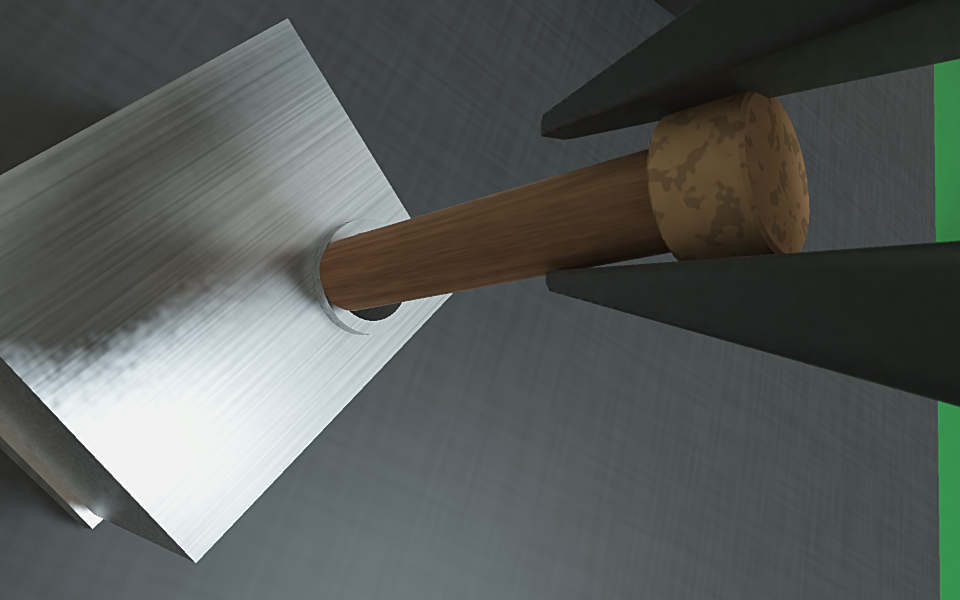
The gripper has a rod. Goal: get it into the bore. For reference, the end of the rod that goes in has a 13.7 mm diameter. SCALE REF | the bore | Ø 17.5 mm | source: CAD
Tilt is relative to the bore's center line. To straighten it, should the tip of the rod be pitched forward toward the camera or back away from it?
The tip should be pitched back away from the camera.

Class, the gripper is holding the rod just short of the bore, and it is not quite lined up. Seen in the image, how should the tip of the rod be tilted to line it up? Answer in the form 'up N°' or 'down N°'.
up 2.5°

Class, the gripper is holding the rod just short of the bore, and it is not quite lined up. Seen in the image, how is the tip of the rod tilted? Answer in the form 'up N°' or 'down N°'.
down 2.5°

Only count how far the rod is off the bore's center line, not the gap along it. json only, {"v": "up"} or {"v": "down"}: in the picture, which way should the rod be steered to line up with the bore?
{"v": "down"}

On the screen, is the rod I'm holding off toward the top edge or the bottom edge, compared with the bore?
top

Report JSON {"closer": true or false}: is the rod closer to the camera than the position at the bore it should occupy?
{"closer": true}

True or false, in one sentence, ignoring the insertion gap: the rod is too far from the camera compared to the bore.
False, it is not too far from the camera.
